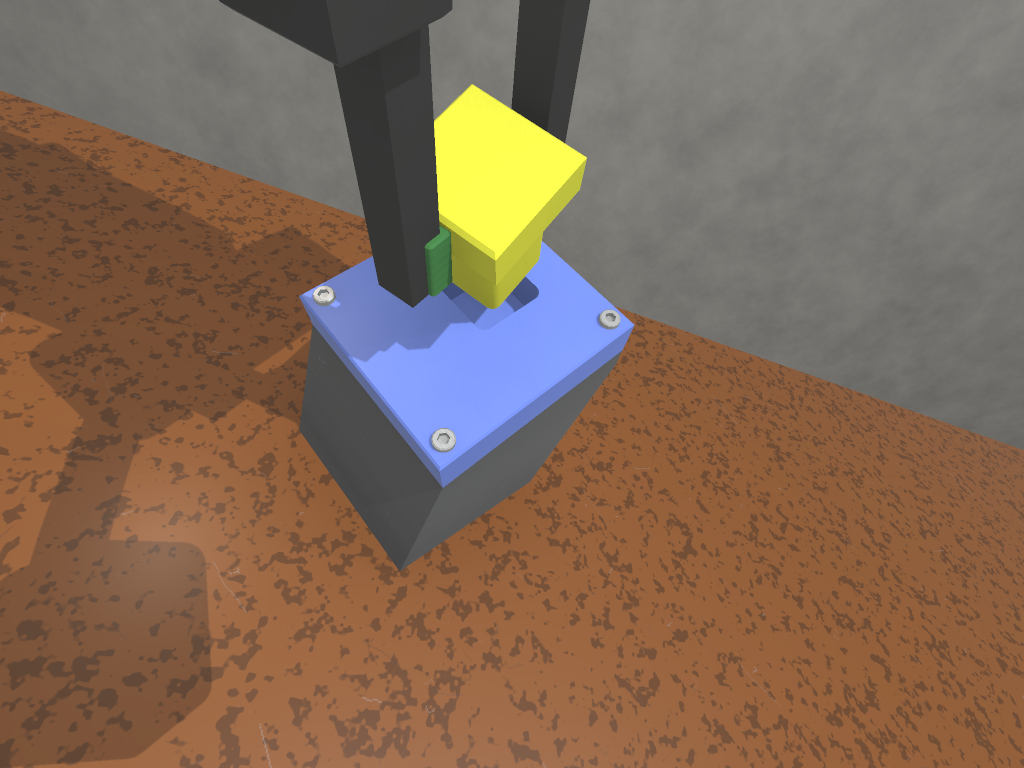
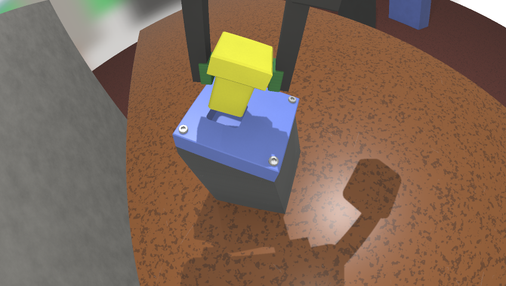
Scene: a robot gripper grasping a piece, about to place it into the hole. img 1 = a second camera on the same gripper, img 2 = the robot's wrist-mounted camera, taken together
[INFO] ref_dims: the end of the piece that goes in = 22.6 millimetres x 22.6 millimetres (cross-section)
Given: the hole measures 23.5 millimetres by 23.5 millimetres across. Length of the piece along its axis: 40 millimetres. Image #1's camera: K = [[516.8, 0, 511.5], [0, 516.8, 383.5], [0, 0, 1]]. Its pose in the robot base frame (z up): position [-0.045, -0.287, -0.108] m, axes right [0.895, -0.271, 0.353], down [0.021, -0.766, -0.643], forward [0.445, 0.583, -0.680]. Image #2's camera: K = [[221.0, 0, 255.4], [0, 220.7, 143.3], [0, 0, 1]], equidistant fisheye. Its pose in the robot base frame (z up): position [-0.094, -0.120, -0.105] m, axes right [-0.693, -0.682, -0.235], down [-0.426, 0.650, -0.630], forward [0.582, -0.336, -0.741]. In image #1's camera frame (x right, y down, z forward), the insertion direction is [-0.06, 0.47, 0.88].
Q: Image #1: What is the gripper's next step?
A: Tilt the piece's rear end 2.2° right and 11.2° farther from the camera, pivoting on its tip. Twist it 12.5° clockwise, as seen from its rear end. Shift the piece 0.6 mm right and 0.7 mm closer to the camera. Then push it straight in.
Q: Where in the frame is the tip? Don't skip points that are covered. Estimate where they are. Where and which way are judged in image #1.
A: [487, 261]
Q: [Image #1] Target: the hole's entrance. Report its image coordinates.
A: [488, 287]
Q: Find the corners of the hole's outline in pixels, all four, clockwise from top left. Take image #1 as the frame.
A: [433, 281], [493, 246], [543, 293], [482, 333]
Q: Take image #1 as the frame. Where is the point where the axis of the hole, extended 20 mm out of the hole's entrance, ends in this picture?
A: [490, 240]
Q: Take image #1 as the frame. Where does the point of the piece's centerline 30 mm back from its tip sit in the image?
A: [484, 193]
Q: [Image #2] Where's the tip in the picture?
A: [227, 101]
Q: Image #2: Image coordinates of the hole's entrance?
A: [227, 111]
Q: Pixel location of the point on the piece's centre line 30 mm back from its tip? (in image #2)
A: [240, 63]
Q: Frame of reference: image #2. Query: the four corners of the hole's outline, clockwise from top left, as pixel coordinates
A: [218, 95], [249, 105], [237, 129], [205, 118]
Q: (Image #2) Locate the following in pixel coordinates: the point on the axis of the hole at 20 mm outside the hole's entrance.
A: [229, 90]
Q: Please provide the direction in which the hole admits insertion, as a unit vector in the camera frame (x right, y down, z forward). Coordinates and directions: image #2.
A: [-0.14, 0.55, 0.83]
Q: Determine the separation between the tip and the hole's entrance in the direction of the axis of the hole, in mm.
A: 11.0 mm
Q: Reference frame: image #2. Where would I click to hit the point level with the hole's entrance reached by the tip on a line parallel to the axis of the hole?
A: [227, 112]
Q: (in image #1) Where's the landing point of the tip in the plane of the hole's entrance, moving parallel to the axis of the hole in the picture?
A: [486, 285]
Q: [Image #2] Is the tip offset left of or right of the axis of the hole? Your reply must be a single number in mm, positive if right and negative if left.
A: -0.3
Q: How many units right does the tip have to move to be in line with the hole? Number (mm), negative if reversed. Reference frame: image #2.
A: 0.3
